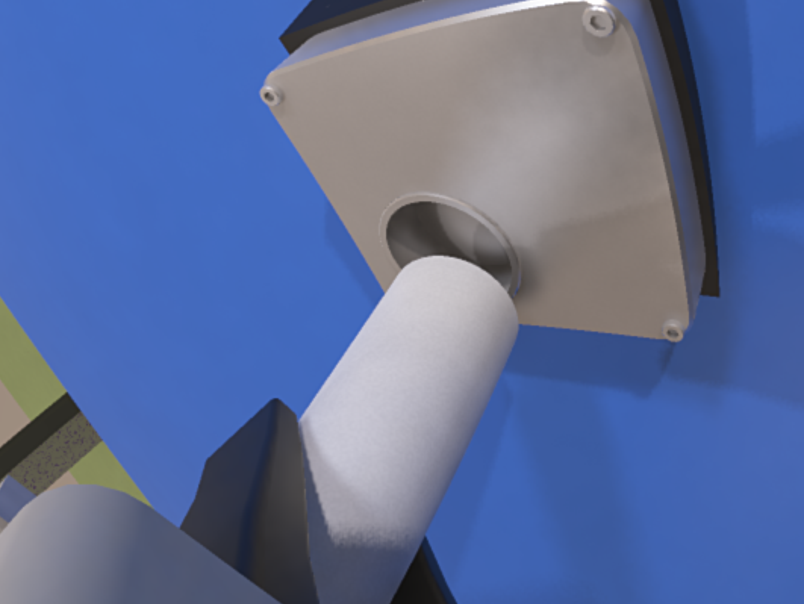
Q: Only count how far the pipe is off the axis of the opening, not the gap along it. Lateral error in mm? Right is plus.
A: 9.1 mm

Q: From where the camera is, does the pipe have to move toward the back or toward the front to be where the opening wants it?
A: front

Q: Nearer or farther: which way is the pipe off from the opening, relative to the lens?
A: Farther

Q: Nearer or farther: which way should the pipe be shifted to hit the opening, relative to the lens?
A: Nearer

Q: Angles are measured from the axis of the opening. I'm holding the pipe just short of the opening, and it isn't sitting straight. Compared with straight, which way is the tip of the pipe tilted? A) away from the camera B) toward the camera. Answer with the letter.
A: A

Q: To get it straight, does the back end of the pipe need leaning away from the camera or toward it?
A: Away from the camera
